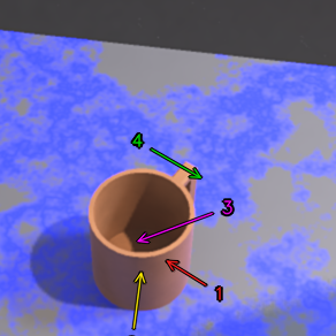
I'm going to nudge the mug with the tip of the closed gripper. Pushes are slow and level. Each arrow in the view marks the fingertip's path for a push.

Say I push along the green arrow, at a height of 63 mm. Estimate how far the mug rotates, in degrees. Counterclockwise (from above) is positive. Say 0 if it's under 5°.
-24
